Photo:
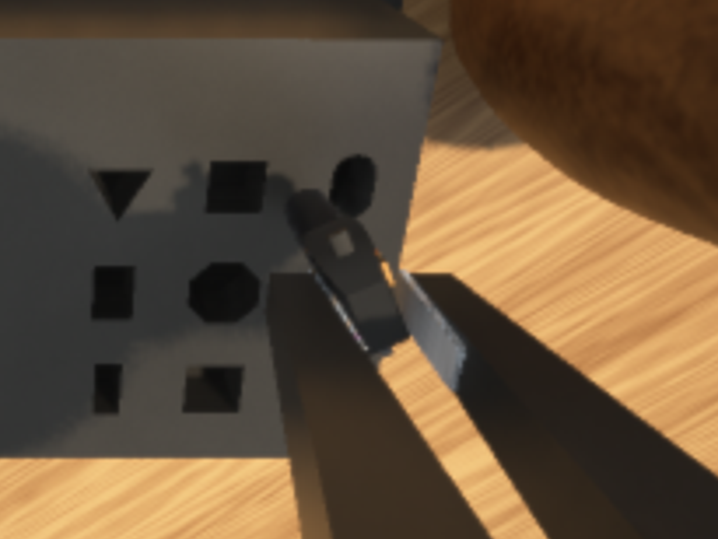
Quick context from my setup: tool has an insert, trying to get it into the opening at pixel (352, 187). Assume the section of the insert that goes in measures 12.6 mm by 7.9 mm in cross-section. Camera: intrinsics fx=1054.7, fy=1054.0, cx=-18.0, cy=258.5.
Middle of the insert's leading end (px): (310, 218)
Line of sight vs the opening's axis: 29°
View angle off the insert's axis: 30°
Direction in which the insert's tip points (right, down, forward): [0.00, -0.45, 0.89]
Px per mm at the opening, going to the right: 5.4
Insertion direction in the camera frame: [0.00, -0.44, 0.90]
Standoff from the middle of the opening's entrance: 8.8 mm
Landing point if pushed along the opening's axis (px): (297, 199)
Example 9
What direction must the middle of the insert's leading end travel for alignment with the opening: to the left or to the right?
Right
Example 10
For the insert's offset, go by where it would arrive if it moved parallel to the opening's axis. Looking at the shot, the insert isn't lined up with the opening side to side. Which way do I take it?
Right
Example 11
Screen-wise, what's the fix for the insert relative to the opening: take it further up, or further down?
Take it further up on the screen.
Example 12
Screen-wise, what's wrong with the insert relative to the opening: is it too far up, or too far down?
It's too far down on the screen.
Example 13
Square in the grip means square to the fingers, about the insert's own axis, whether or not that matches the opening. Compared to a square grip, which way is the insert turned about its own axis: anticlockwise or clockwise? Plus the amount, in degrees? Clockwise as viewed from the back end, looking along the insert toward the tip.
28° anticlockwise
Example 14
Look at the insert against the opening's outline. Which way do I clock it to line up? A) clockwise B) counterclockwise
A
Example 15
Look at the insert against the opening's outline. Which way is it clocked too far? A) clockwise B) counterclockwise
B
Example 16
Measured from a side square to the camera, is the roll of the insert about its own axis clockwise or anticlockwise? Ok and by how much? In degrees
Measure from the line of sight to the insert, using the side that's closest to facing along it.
9° clockwise
